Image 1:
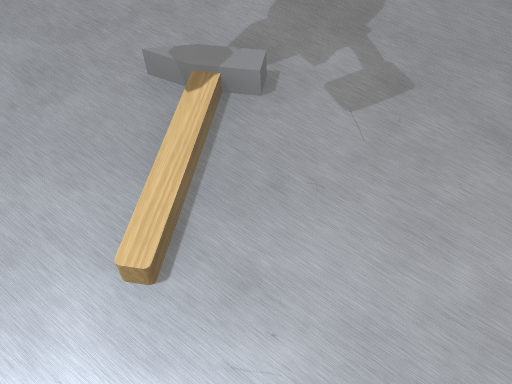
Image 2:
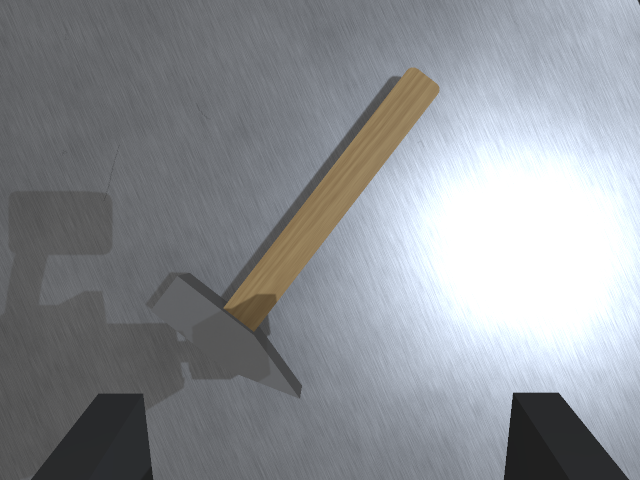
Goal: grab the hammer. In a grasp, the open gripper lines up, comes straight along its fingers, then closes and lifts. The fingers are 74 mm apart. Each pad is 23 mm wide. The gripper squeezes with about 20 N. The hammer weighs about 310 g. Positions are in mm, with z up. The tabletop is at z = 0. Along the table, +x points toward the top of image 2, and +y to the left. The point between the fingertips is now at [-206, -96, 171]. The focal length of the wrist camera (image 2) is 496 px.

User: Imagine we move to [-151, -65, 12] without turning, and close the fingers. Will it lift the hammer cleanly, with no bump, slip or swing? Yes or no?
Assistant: No
